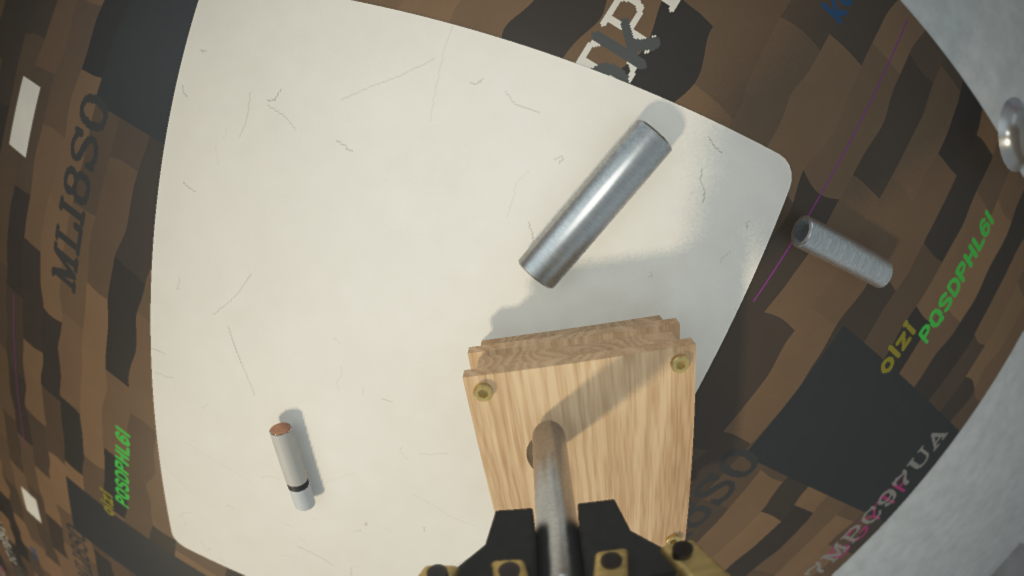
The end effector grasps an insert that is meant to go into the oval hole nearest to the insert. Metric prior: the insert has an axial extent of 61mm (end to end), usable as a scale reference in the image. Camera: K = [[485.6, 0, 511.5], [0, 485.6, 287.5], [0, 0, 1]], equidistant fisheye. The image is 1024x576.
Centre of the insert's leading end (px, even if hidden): [548, 438]
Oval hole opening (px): [545, 454]
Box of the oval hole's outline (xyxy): [526, 434, 565, 473]
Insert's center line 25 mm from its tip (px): [553, 490]
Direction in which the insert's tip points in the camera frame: [0.01, -0.32, 0.95]
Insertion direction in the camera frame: [0.01, -0.32, 0.95]
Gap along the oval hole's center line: 2.2 mm
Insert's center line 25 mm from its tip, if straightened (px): [553, 490]
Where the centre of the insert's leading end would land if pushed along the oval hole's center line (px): [548, 434]
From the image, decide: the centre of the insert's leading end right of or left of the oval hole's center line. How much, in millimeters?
1.5 mm right
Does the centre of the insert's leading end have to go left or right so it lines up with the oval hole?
Left
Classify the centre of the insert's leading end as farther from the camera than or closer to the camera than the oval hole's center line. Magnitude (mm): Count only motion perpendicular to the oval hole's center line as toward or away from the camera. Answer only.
8.4 mm closer
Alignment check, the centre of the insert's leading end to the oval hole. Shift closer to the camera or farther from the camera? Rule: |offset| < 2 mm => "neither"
Farther
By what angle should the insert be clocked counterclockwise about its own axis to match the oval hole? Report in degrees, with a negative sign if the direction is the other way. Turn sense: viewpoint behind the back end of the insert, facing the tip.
2
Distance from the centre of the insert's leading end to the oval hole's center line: 8.5 mm
